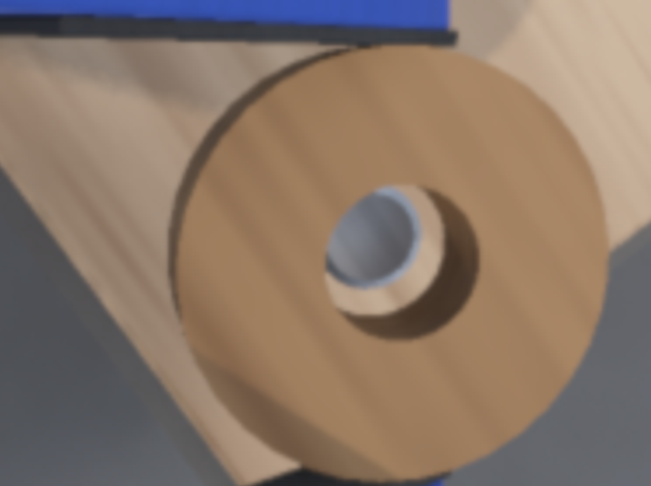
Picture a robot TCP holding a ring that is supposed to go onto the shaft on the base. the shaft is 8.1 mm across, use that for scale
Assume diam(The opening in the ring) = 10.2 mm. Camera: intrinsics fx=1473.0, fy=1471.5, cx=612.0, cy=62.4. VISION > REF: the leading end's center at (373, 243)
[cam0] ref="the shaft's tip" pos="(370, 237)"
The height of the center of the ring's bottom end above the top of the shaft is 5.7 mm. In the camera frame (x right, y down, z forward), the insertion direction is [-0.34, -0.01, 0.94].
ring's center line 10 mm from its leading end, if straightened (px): (403, 262)
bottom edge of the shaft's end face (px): (370, 281)
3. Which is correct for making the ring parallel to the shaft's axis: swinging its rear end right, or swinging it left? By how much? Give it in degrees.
0 deg
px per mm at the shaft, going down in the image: 13.3
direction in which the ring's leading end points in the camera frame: [-0.35, -0.01, 0.94]
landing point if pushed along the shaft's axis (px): (359, 234)
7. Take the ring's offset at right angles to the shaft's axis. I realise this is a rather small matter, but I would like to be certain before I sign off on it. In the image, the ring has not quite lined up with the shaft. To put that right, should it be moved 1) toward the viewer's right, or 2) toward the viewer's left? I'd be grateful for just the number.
1
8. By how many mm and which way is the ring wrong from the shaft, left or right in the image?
1 mm left
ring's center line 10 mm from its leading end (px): (403, 262)
